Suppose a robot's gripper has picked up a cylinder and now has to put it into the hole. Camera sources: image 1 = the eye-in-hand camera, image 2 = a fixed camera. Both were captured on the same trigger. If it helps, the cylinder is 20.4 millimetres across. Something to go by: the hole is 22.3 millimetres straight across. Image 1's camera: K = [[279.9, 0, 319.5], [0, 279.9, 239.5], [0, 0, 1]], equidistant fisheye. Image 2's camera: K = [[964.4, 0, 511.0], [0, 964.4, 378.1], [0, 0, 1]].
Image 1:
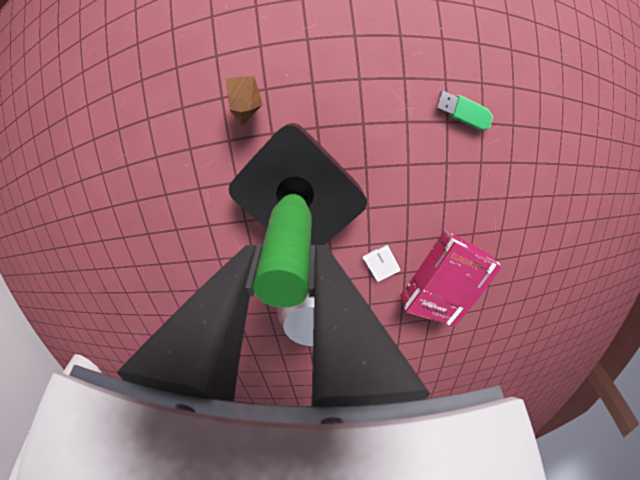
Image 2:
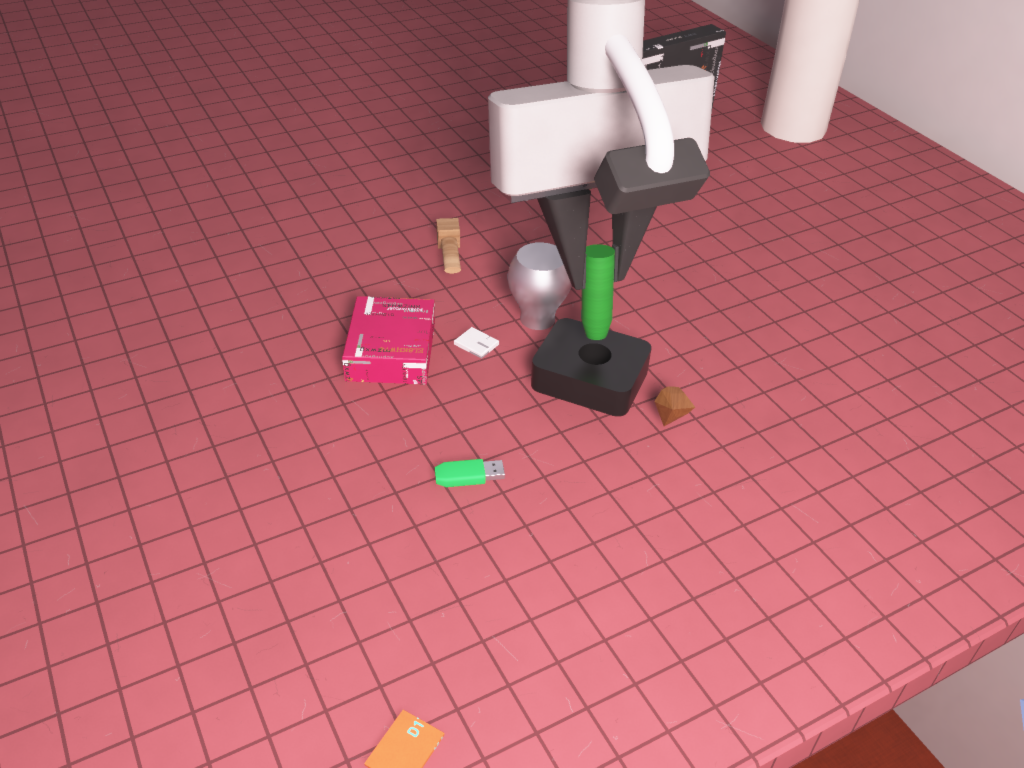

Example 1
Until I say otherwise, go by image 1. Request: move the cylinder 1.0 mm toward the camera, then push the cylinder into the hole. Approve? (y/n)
No. Tilt the cylinder's back end 10 deg toward the camera, pivoting on its tip. Then make that move, and guide it straight in.
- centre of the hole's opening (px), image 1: [294, 194]
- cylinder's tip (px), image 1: [293, 205]
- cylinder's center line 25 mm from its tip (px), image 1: [288, 233]
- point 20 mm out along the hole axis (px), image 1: [292, 206]
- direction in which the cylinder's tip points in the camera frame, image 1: [0.00, -0.61, 0.80]
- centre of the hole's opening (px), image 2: [595, 353]
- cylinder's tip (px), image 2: [596, 334]
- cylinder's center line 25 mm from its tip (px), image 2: [597, 301]
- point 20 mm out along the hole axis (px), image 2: [597, 330]
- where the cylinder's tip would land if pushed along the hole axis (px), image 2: [594, 353]
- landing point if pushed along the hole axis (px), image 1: [295, 196]
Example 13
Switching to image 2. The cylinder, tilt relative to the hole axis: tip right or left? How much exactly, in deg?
4 deg right
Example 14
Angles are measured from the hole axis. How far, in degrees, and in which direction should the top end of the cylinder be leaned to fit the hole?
4° to the right
